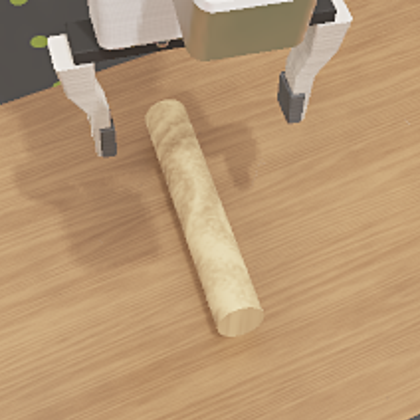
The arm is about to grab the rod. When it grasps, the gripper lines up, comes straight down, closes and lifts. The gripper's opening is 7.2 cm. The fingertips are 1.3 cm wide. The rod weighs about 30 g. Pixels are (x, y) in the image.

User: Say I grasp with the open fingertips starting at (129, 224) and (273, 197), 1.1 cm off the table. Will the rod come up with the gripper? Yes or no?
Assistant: Yes
